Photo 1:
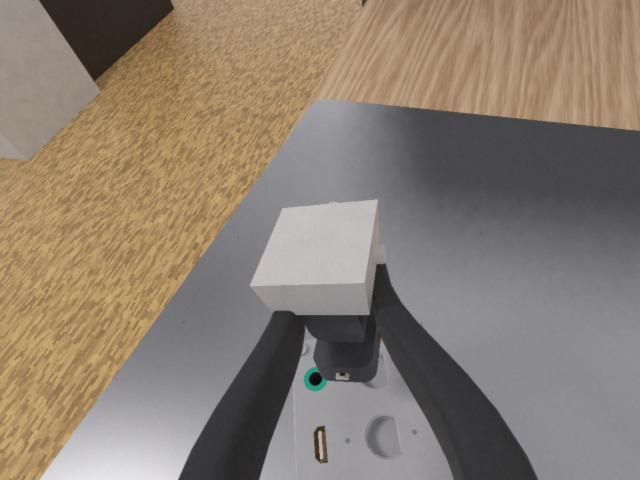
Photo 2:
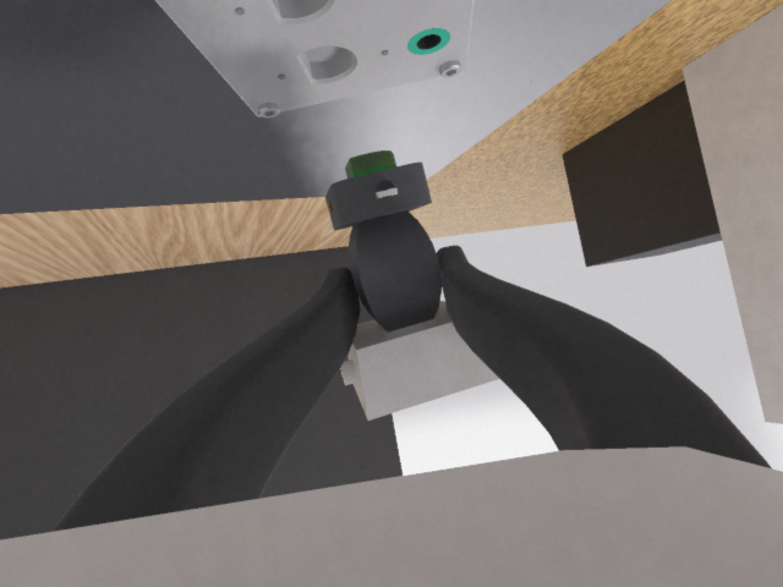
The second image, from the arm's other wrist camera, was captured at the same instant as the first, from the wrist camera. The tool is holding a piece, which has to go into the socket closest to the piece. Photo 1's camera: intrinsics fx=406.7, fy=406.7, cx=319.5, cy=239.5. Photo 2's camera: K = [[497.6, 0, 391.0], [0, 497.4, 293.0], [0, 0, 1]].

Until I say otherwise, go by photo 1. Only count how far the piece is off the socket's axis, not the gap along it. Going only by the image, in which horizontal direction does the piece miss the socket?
Leftward
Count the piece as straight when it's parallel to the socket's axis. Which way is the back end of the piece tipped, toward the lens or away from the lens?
Away from the lens
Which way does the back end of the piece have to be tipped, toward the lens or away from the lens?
Toward the lens
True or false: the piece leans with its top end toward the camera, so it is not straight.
False
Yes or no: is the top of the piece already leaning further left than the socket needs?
yes
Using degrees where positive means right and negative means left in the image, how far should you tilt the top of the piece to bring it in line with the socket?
2°
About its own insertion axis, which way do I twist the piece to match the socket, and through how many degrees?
Counterclockwise, through 14 degrees.
